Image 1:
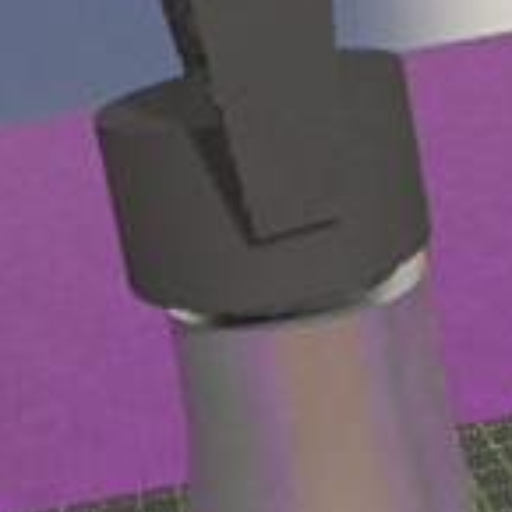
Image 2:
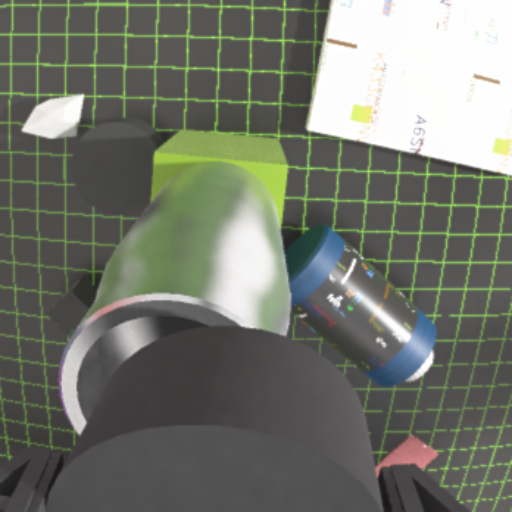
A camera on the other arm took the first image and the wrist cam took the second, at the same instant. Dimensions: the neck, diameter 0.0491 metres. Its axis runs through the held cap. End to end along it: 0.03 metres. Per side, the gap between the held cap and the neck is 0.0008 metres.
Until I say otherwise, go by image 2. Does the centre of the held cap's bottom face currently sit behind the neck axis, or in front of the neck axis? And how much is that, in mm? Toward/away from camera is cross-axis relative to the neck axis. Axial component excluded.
behind, 2 mm
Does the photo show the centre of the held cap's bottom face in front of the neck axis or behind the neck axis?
behind
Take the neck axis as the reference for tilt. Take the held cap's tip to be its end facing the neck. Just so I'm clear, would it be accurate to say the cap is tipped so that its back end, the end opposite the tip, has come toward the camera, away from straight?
No
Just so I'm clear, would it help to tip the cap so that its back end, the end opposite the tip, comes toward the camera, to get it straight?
Yes
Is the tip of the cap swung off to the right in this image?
Yes.
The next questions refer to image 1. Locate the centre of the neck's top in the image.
x=293, y=271
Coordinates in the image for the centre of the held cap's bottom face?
x=279, y=254
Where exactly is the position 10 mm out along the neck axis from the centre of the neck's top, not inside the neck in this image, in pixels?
x=285, y=220
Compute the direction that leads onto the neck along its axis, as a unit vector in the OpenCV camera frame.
[0.16, 0.96, 0.22]
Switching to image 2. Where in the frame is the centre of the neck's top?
x=169, y=401
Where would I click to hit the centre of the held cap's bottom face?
x=229, y=442
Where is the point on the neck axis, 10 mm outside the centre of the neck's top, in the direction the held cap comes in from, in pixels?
x=162, y=427
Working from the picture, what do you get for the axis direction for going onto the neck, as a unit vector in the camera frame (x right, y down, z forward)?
[0.10, -0.14, 0.98]
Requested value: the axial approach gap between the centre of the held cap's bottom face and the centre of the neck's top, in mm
9 mm
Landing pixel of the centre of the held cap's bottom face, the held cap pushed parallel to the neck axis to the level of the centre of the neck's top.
x=231, y=419
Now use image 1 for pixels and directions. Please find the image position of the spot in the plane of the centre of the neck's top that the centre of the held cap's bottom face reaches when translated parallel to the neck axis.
x=286, y=299
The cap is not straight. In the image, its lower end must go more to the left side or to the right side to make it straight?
left
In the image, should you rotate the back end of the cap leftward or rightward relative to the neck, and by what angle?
Rightward, 2°
